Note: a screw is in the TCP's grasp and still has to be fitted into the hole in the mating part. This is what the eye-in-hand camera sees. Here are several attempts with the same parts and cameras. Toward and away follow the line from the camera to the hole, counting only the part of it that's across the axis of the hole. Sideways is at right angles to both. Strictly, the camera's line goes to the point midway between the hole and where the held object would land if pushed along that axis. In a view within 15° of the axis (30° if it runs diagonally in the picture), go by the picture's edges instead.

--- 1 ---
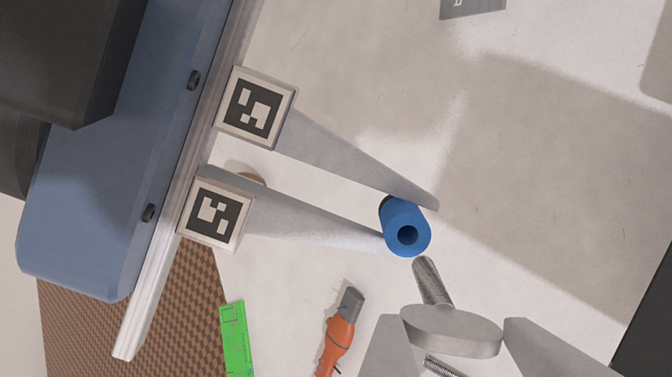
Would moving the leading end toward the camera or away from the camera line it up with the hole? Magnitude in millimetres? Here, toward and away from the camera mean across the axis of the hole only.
toward, 1.3 mm

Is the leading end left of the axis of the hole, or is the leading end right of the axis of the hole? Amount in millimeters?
right, 0.4 mm

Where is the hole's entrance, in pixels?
(407, 235)

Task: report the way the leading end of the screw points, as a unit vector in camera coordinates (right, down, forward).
[0.03, -0.18, 0.98]

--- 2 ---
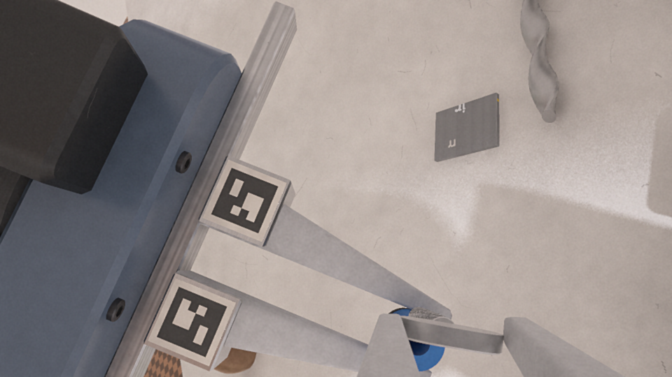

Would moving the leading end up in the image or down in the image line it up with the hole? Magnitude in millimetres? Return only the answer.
down, 5.2 mm

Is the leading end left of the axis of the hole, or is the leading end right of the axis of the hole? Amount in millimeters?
right, 0.4 mm

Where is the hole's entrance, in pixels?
(417, 342)

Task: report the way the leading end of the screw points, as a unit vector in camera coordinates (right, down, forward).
[0.01, 0.16, 0.99]

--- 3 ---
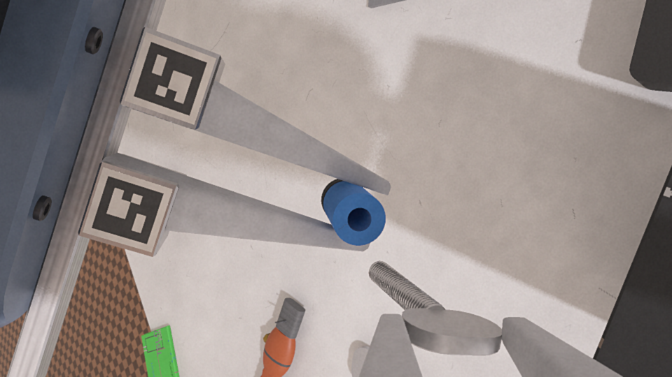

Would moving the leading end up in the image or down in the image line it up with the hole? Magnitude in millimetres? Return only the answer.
up, 10.4 mm

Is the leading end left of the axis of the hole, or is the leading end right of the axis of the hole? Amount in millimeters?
right, 3.3 mm

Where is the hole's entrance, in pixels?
(359, 219)

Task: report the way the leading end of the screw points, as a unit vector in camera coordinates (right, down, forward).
[-0.28, -0.15, 0.95]

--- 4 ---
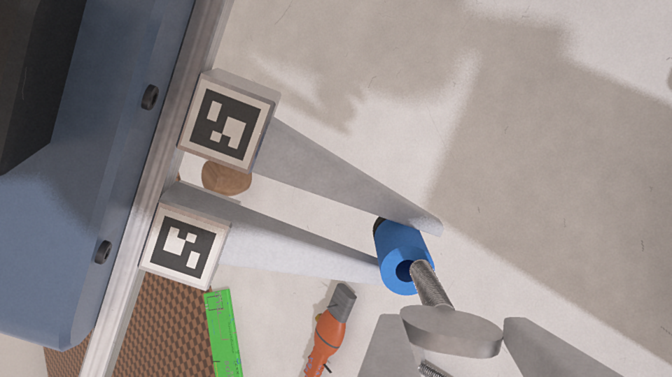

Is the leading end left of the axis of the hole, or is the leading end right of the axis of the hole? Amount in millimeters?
right, 2.8 mm

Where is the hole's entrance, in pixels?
(407, 271)

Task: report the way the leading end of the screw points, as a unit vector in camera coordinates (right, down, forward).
[0.02, -0.15, 0.99]

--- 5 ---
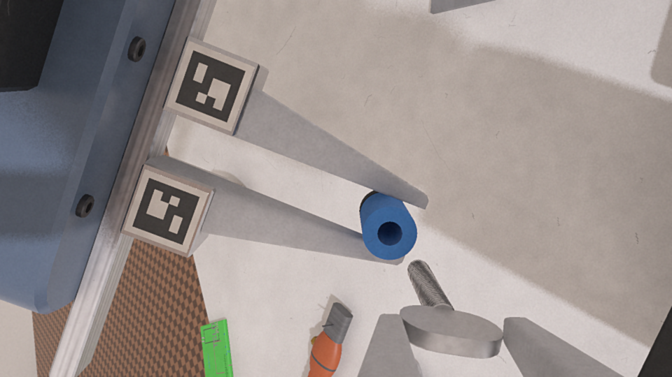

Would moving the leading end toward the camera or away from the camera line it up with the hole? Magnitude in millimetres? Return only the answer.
toward, 9.7 mm

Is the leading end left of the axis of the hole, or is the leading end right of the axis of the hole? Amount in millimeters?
right, 2.7 mm

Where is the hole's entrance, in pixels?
(389, 233)

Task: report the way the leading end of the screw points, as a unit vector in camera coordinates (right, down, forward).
[0.00, -0.15, 0.99]

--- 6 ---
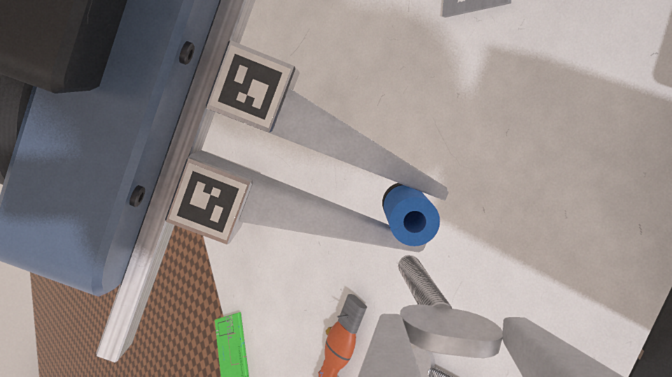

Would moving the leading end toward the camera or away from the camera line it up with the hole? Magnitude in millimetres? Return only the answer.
toward, 5.2 mm

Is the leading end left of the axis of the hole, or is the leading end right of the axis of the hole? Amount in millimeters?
left, 5.6 mm

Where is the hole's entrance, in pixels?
(414, 221)

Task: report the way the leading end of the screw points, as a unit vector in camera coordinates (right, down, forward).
[-0.07, -0.18, 0.98]

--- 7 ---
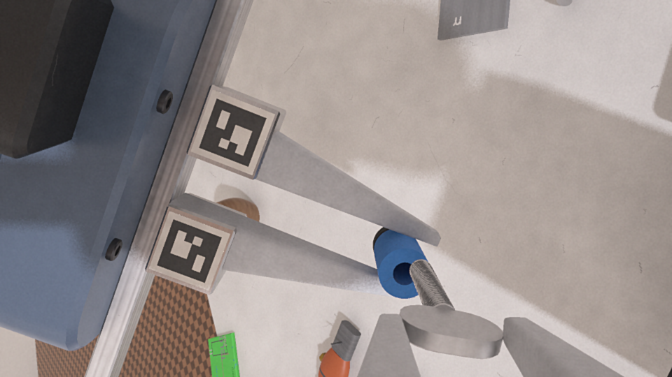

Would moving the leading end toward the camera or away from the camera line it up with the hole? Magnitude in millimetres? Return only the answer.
away, 1.1 mm

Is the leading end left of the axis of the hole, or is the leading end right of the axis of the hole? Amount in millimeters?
right, 3.6 mm

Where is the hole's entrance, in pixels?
(404, 273)

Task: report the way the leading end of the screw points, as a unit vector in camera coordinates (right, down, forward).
[0.02, -0.15, 0.99]

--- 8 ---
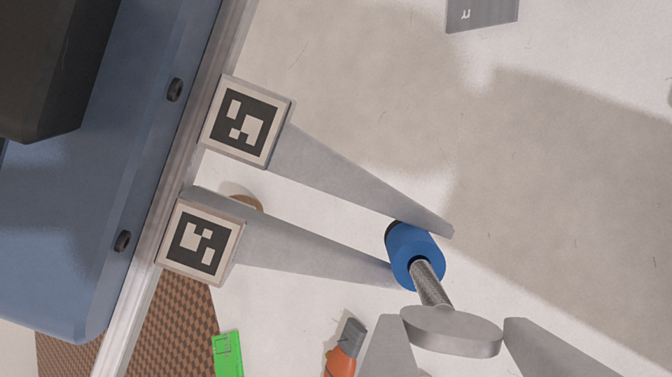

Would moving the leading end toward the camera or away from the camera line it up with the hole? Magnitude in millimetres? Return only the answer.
0.0 mm

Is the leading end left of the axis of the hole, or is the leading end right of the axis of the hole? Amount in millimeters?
0.0 mm

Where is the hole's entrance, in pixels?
(419, 266)

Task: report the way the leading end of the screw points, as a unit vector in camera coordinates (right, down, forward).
[0.02, -0.15, 0.99]
